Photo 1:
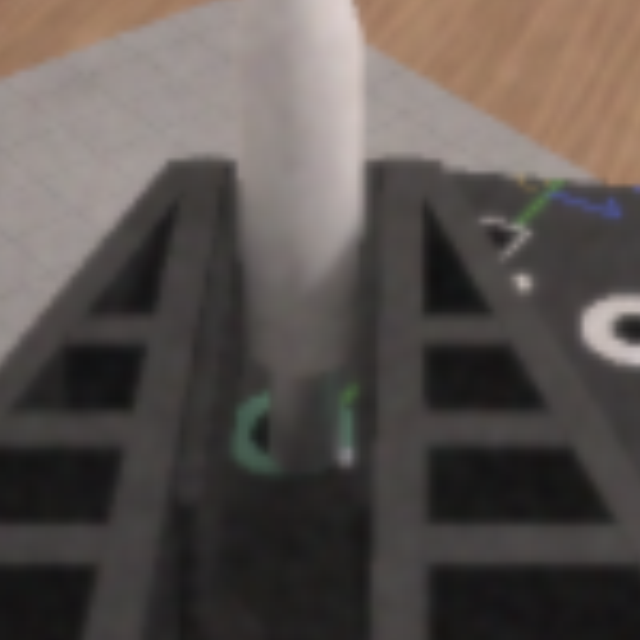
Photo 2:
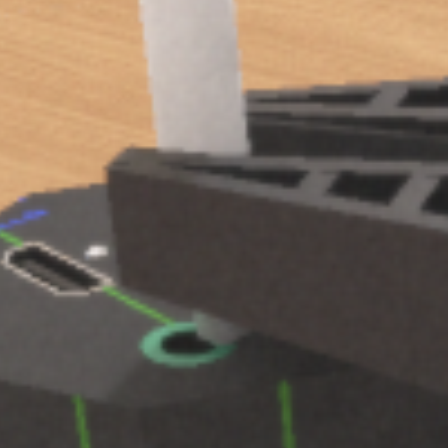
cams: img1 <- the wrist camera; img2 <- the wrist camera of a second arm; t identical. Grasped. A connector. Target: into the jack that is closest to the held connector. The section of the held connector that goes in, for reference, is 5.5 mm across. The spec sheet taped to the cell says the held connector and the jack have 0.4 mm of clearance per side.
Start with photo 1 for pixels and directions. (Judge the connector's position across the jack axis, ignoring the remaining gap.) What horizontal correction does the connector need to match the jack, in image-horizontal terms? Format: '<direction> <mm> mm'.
left 1 mm
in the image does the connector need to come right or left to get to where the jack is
left
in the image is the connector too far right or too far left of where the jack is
too far right
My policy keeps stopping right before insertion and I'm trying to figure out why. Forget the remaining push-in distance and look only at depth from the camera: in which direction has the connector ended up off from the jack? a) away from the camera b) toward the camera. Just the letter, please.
b
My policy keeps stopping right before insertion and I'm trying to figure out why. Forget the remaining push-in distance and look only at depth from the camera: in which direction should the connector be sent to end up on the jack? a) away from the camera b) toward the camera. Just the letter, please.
a
